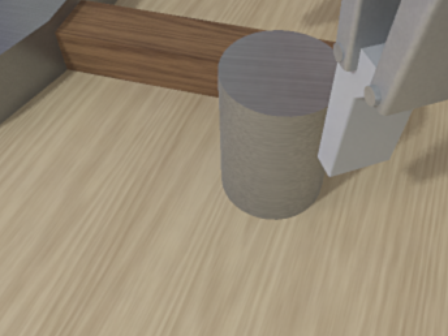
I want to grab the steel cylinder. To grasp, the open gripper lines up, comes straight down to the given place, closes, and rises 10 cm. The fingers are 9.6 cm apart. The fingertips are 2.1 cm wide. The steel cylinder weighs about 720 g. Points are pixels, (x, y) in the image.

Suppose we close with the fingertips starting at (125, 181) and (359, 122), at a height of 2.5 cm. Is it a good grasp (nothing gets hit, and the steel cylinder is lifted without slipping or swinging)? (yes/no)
yes
